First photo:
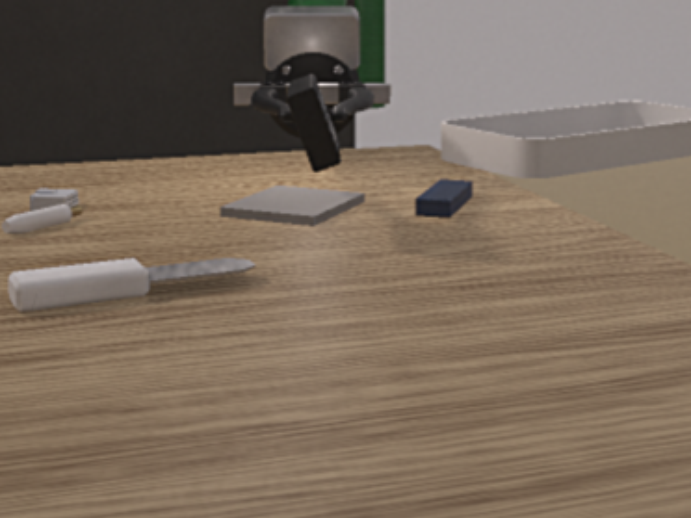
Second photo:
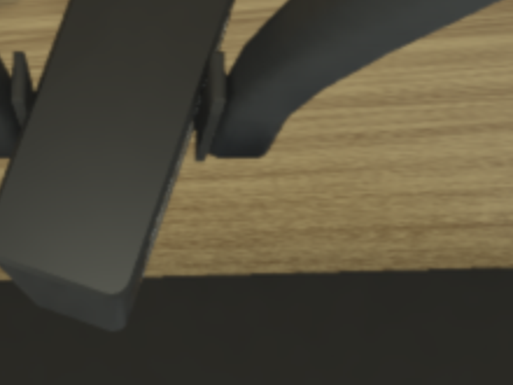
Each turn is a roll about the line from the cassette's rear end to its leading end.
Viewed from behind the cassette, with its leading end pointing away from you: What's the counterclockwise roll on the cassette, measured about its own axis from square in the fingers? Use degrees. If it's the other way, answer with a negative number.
-19

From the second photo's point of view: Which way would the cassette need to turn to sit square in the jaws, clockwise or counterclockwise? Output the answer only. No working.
counterclockwise

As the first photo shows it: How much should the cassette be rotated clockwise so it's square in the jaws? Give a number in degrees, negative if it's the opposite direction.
19
